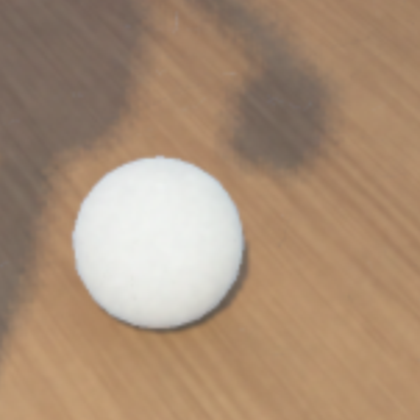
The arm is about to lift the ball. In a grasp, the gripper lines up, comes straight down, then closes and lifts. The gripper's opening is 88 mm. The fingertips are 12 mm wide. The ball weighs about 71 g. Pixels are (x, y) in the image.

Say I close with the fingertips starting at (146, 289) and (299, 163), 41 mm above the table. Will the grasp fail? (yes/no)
yes
